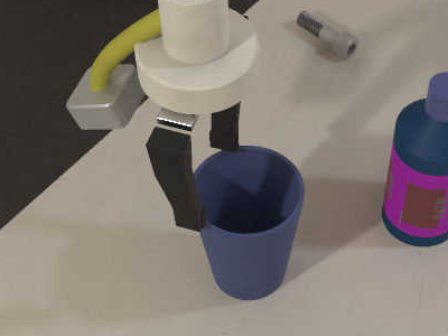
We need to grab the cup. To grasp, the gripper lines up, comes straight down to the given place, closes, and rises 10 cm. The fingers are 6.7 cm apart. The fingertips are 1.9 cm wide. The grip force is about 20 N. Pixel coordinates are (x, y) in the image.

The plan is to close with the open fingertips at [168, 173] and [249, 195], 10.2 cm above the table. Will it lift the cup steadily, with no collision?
Yes
